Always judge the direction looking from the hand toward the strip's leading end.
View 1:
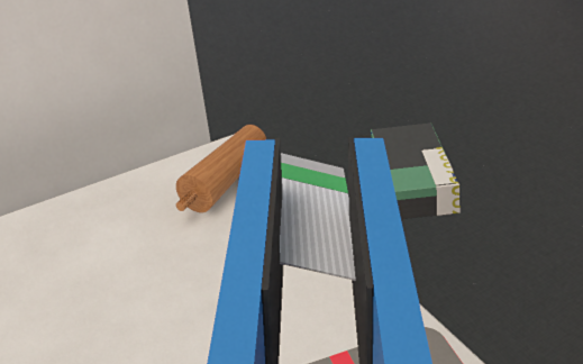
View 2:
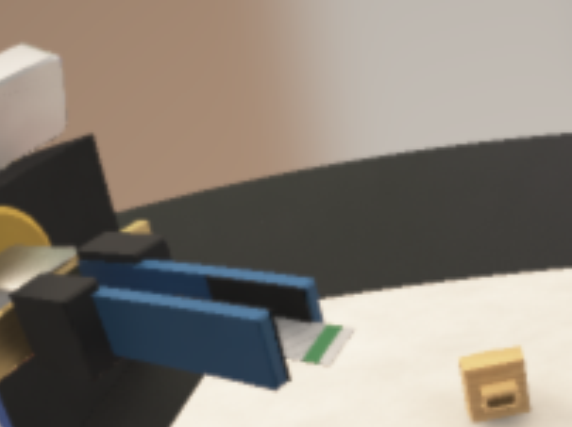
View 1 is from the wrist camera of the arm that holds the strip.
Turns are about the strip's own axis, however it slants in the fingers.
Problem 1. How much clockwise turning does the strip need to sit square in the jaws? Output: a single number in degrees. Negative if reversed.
-17.8
